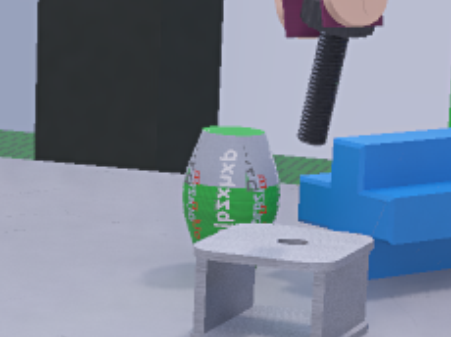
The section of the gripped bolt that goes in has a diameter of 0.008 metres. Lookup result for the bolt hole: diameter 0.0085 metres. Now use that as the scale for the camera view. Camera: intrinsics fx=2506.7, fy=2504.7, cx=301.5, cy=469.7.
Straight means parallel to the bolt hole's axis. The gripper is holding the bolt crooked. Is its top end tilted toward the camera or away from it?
toward

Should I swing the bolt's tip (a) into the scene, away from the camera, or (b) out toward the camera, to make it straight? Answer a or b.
b

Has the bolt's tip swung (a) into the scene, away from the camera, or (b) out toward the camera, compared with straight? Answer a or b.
a

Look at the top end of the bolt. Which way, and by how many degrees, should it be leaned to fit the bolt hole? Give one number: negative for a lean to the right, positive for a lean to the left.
+9°

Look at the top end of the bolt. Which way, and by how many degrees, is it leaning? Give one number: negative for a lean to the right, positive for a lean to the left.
-9°

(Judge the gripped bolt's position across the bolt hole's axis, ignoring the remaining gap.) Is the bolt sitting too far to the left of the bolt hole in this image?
No

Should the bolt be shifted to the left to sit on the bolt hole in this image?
Yes
